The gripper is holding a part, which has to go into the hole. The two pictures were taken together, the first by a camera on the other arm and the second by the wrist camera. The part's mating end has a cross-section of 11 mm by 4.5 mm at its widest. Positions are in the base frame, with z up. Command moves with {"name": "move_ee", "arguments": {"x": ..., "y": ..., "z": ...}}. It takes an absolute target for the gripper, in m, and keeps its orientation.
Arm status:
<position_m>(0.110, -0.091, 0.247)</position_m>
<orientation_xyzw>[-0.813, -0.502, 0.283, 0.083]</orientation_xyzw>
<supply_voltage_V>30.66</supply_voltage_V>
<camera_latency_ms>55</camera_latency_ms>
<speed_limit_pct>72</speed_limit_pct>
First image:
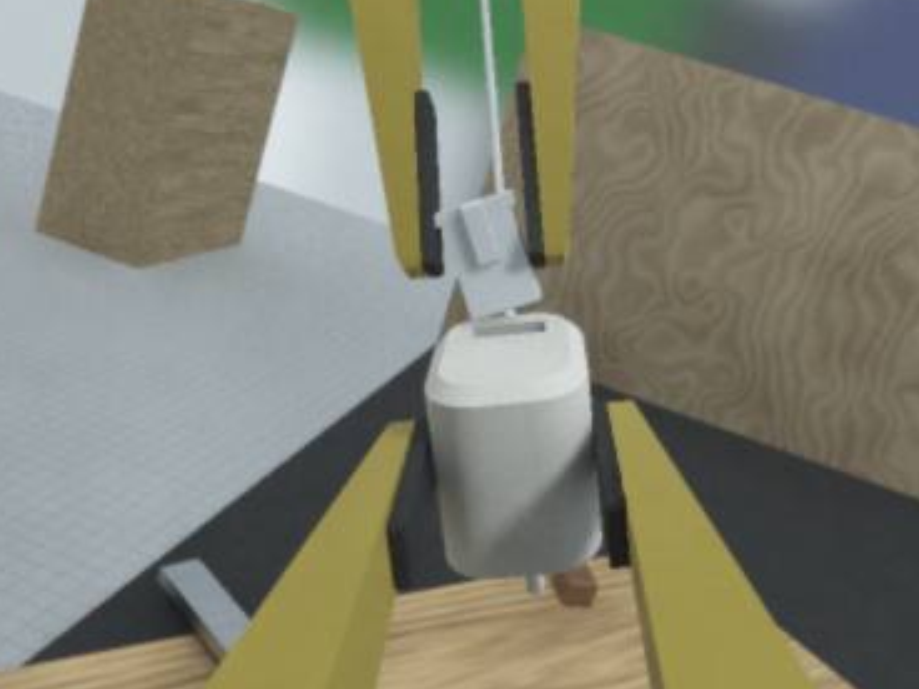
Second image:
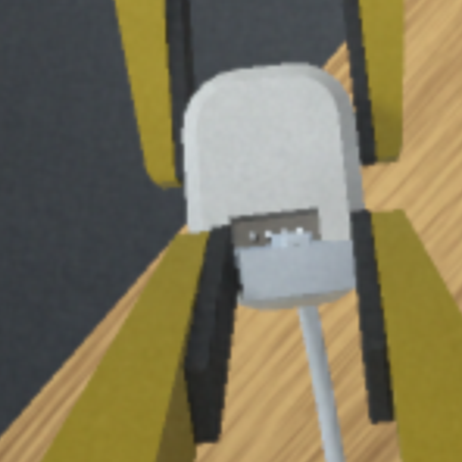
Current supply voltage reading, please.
30.66 V

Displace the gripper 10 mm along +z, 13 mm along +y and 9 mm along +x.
{"name": "move_ee", "arguments": {"x": 0.119, "y": -0.078, "z": 0.257}}
